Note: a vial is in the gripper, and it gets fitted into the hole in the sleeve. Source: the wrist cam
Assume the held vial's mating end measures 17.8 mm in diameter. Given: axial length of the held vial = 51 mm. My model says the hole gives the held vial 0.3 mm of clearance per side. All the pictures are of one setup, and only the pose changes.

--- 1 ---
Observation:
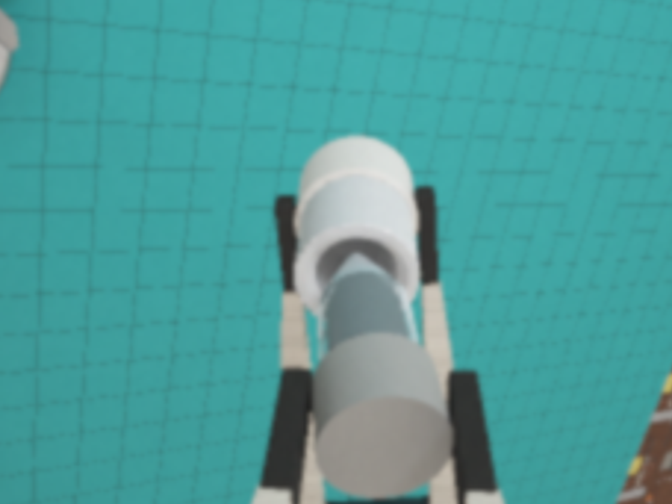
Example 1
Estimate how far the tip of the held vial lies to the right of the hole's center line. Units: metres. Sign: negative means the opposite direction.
-0.0001
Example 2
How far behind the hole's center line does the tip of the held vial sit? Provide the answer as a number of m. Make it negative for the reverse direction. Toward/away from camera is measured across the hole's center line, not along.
-0.0043
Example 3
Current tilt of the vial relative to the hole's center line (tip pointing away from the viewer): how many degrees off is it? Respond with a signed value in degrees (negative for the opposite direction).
-2

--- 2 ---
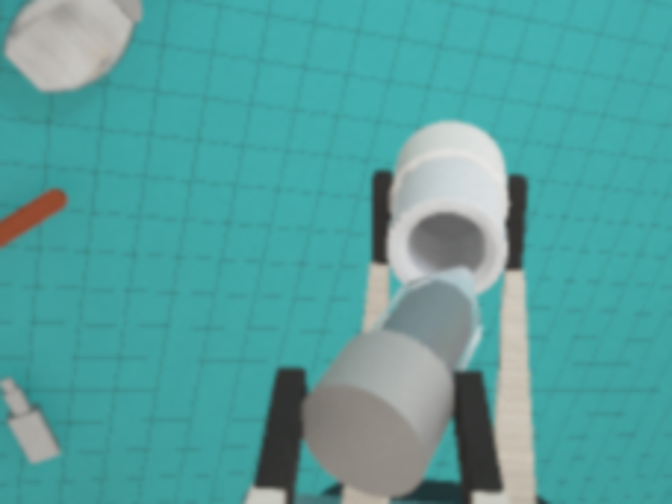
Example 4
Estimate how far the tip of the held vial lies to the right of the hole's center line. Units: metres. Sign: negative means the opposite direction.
+0.0036
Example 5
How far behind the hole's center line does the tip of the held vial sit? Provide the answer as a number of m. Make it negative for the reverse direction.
-0.0016

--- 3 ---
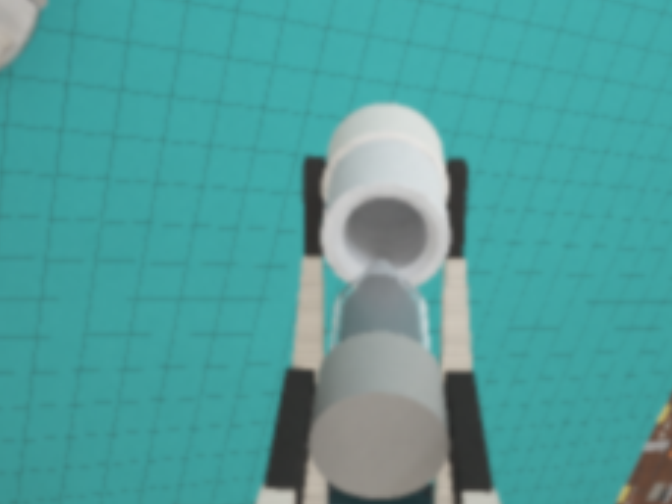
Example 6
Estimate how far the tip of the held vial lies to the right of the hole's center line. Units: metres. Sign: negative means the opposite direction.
-0.0009
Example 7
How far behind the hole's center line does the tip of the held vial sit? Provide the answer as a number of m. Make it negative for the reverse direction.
+0.0069
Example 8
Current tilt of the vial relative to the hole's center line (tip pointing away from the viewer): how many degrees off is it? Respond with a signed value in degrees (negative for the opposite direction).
0

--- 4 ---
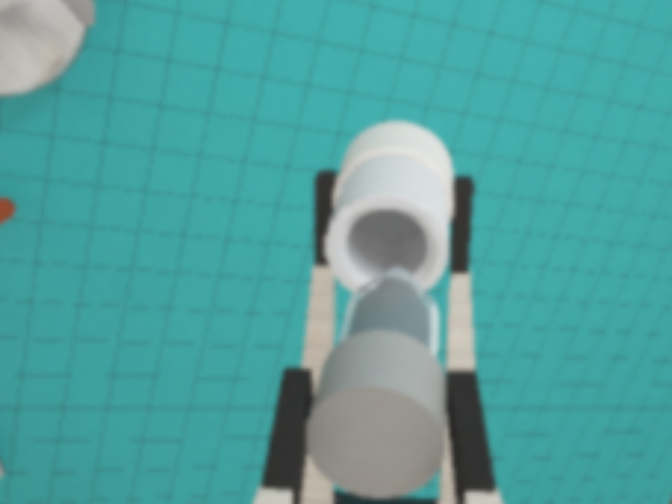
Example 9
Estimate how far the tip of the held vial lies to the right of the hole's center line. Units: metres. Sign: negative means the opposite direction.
+0.0032
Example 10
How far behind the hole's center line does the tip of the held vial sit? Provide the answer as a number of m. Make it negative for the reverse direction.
+0.0030
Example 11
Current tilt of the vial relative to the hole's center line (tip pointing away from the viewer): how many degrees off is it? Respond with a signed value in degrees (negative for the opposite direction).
+1

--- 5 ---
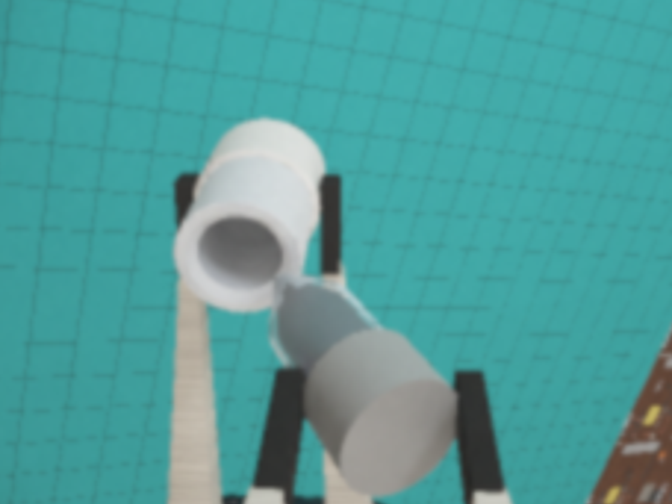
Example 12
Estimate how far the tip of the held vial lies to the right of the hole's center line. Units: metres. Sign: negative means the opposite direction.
+0.0103
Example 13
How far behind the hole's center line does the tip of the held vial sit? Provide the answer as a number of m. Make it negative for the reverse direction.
+0.0009
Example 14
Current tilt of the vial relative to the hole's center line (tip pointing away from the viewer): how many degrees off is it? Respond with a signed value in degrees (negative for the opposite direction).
+10

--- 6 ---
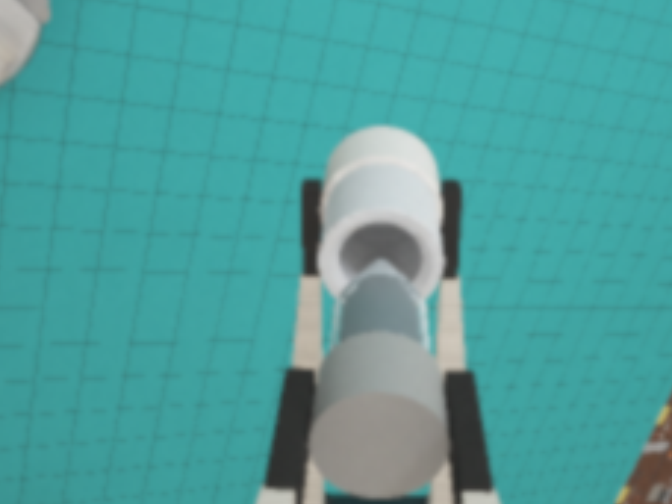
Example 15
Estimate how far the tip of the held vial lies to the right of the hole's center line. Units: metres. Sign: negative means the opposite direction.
0.0000
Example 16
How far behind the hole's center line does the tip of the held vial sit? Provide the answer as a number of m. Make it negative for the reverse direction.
0.0000
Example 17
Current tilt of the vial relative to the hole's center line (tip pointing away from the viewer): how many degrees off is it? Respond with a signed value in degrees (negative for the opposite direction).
0

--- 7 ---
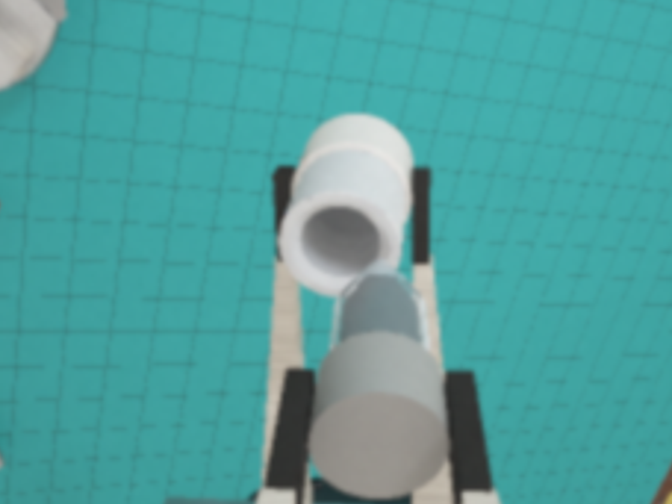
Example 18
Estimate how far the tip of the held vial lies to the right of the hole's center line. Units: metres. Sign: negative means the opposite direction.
+0.0096
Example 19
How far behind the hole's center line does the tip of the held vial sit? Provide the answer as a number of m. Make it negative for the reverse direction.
+0.0004
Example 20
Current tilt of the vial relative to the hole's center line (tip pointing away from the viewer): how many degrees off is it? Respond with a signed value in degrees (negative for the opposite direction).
+1

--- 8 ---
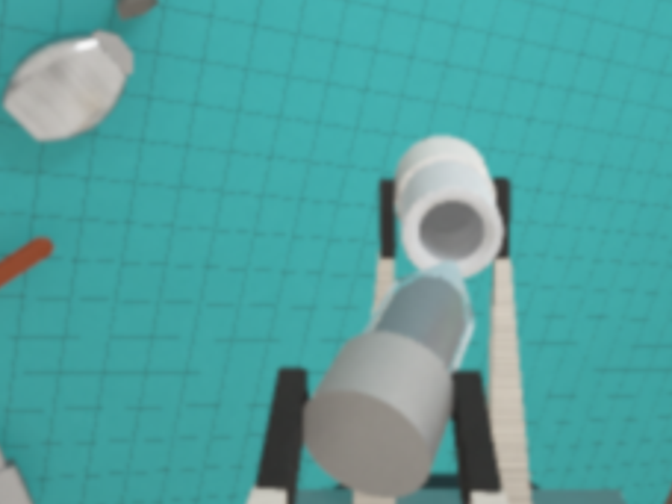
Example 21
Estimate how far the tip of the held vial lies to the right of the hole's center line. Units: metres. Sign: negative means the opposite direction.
-0.0021
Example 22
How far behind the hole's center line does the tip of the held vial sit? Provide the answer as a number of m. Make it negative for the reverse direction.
-0.0116
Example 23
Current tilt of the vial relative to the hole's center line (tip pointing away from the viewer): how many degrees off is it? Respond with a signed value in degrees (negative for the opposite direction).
-3
